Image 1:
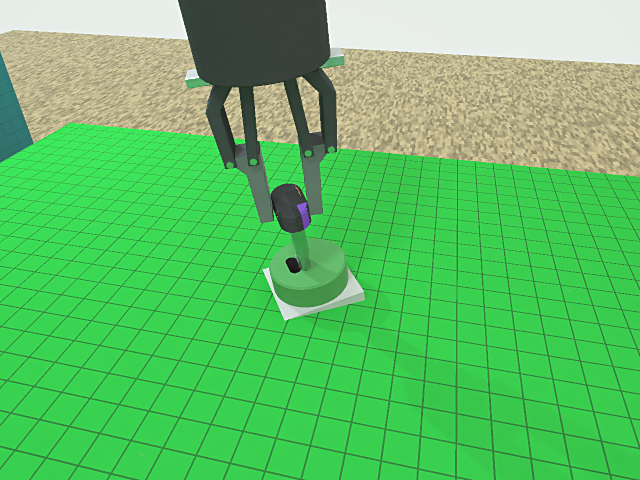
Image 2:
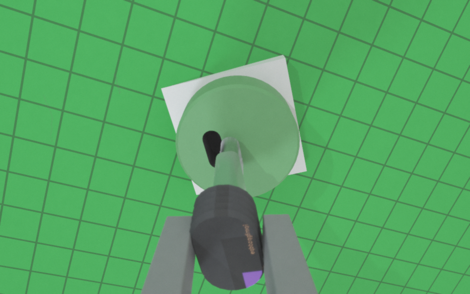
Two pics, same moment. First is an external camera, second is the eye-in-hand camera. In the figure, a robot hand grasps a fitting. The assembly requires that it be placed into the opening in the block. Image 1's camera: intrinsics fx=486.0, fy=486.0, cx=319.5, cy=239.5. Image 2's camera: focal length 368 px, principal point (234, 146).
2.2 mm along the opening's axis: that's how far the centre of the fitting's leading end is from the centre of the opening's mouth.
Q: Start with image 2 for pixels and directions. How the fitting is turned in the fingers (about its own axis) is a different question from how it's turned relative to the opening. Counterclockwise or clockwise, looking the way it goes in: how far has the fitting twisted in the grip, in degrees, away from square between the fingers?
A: counterclockwise, 10.8 degrees
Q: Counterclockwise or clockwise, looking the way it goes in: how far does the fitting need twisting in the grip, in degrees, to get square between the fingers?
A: clockwise, 10.8 degrees
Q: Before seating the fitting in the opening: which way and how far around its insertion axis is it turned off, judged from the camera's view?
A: clockwise 3.1°
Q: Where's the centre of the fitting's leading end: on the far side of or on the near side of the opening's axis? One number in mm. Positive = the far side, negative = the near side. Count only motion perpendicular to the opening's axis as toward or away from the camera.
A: 0.5
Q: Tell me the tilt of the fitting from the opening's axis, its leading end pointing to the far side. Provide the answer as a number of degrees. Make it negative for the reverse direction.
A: -7.5
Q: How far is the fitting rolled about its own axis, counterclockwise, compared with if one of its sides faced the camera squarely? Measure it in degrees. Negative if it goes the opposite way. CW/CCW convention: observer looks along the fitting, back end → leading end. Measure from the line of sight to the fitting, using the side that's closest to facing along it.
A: 13.1
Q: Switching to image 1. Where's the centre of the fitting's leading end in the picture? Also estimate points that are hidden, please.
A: (303, 262)
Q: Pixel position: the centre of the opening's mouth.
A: (293, 265)
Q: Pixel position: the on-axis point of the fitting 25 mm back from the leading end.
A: (298, 240)
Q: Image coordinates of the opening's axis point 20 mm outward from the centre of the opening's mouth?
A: (288, 246)
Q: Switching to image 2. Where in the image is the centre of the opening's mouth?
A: (214, 149)
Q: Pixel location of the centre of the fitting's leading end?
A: (232, 153)
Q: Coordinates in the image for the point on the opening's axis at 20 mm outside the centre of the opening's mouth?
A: (212, 167)
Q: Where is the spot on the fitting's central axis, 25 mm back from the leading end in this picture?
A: (231, 183)
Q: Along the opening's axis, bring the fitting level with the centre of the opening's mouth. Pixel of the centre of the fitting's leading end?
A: (232, 151)
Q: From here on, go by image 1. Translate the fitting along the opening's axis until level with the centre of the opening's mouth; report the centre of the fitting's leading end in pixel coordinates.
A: (304, 264)
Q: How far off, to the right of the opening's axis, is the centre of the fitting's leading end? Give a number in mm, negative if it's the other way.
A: 8.9
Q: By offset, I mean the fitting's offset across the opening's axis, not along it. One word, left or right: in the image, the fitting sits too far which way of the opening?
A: right
